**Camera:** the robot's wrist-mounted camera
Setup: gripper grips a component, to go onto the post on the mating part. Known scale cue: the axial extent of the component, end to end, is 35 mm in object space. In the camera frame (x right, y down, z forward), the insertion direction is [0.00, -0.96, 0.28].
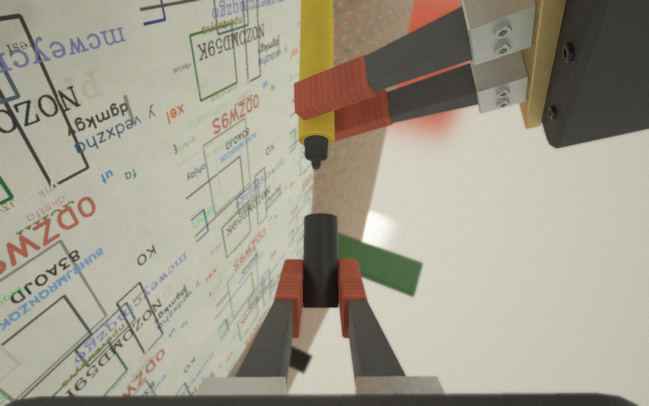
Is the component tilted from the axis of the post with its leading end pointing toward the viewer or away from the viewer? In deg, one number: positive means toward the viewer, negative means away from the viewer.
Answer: 0
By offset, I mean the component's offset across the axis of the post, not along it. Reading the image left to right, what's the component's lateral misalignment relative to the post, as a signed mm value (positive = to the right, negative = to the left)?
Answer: +1.9 mm
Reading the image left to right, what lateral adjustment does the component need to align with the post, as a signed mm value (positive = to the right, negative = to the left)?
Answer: -1.9 mm
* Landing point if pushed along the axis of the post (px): [320, 170]
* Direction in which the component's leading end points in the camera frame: [0.00, -0.96, 0.28]
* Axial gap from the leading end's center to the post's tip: 20.2 mm
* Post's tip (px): [316, 168]
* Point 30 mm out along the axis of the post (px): [315, 239]
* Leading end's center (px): [320, 217]
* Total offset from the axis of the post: 3.4 mm
